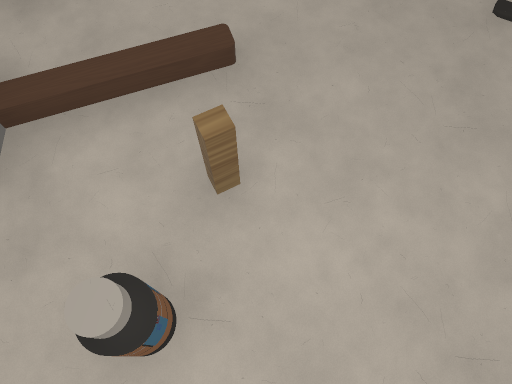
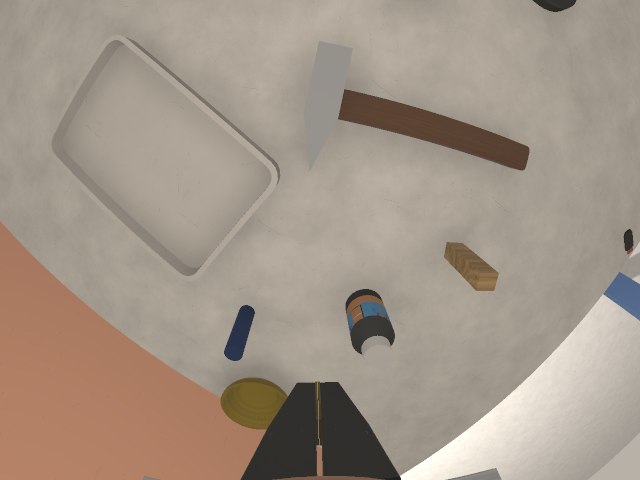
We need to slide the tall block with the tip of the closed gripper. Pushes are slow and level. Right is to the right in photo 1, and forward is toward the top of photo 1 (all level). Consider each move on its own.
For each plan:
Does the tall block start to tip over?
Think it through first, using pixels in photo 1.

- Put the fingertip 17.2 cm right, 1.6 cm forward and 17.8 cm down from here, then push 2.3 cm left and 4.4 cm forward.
Center of mass: [219, 155]
Path: [252, 209] to [219, 149]
The push is 5.5 cm up, and the edge of the base is 0.9 cm past the center of mass.
Tipping takes table friction over about 0.2, and most tables have more.
Answer: Yes

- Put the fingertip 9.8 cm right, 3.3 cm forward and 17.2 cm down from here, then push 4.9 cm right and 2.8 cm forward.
Center of mass: [219, 155]
Path: [137, 181] to [214, 143]
The push is 6.1 cm up, and the edge of the base is 1.0 cm past the center of mass.
Tipping takes table friction over about 0.2, and most tables have more.
Answer: Yes
